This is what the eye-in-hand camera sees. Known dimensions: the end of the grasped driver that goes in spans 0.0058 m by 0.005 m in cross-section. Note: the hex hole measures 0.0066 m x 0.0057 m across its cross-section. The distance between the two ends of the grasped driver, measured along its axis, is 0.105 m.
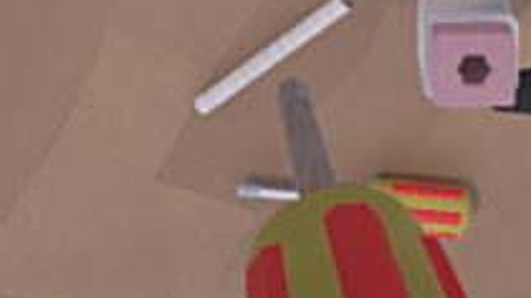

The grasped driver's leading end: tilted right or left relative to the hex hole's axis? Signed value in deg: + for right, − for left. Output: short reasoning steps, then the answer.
Leading end at [291, 92]
50 mm back along its center line: [327, 226]
If it were straight, that would be at [262, 227]
The difference has a component of 64.7 px right
At about 7.69 px/mm, that's 64.7 / 7.69 = 8.4 mm
Its tail end leans asin(8.4 / 50) = 10° that way, so its leading end points left
So: -10

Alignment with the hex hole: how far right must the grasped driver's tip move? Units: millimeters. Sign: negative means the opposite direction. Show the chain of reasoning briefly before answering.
Leading end at [291, 92], hex hole at [474, 70]
Gap along the axis ≈ 10.5 mm
Pushed straight in, it lands at [296, 72]
Its miss has a component of 177.9 px left
Scale that way ≈ 5.35 px/mm
Offset = 177.9 / 5.35 = 33.3 mm
So: 33.3

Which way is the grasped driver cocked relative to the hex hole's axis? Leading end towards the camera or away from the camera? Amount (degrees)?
1° towards

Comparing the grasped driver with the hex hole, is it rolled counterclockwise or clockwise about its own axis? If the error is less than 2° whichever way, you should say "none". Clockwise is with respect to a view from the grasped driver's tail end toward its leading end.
Counterclockwise

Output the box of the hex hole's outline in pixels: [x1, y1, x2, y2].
[457, 56, 490, 85]

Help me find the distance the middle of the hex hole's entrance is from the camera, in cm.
19.6 cm
